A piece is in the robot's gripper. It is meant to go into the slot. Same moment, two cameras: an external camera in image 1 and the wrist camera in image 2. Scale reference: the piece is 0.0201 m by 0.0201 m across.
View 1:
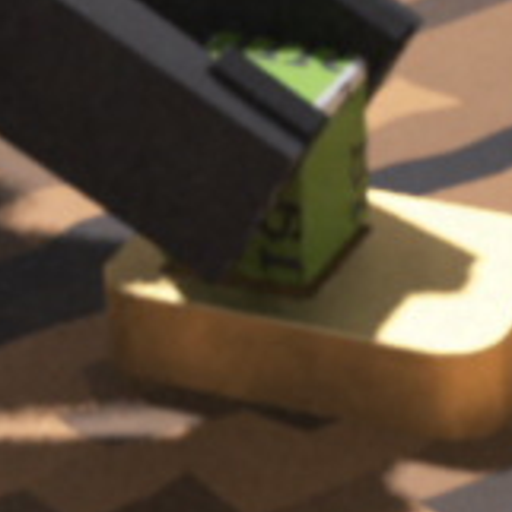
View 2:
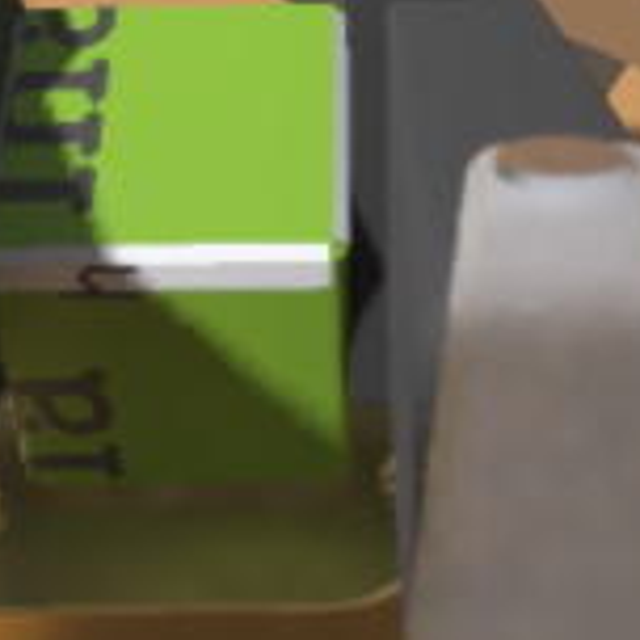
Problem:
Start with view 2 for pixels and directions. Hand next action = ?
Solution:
It's lined up and straight, so push it straight in.
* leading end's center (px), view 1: (265, 237)
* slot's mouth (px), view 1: (266, 248)
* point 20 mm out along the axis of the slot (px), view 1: (260, 106)
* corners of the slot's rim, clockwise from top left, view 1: (225, 197), (376, 225), (309, 302), (154, 272)
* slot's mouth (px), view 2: (198, 370)
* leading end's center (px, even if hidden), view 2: (198, 355)
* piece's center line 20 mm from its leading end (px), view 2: (174, 149)
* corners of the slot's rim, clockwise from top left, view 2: (58, 250), (353, 247), (356, 505), (22, 510)
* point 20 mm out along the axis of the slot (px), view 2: (175, 167)
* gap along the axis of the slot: 0.16 cm
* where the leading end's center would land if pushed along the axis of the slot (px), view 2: (199, 370)
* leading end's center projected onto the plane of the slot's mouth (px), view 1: (266, 249)
